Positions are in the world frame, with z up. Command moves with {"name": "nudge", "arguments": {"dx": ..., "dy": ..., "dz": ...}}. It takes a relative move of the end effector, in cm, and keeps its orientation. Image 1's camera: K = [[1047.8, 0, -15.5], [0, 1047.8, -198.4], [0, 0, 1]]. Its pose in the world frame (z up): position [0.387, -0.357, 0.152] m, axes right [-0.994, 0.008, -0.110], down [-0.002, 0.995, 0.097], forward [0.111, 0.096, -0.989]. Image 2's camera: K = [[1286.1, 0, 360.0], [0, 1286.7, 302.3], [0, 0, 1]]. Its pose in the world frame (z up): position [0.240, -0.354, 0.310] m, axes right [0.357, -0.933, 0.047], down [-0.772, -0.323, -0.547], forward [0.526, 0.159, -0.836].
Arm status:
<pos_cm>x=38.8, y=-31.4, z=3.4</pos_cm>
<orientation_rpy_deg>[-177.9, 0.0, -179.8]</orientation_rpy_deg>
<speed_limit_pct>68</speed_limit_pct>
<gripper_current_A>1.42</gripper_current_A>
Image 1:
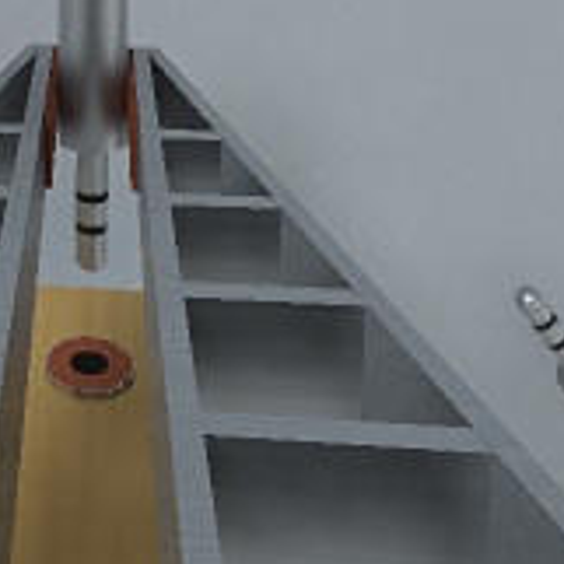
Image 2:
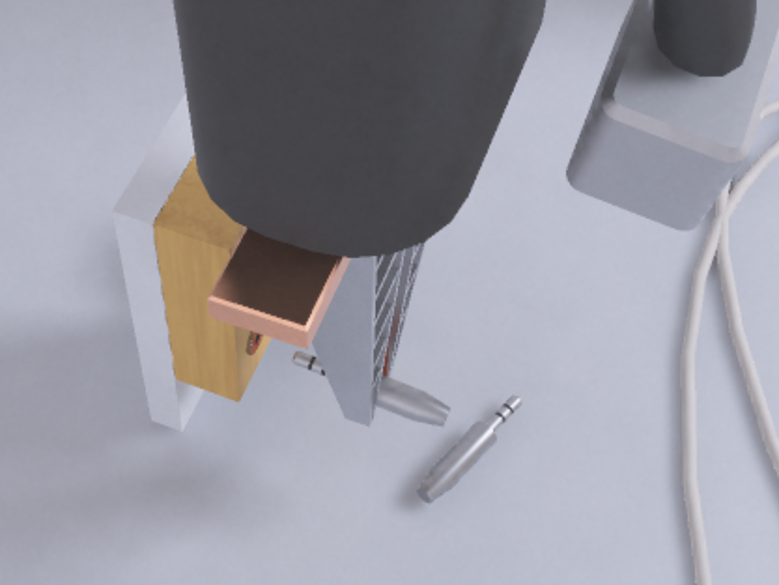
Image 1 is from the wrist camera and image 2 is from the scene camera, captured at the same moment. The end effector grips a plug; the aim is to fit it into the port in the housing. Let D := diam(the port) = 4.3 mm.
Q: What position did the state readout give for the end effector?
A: x=38.8, y=-31.4, z=3.4

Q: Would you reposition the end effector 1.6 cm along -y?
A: {"name": "nudge", "arguments": {"dx": 0.0, "dy": -1.6, "dz": 0.0}}
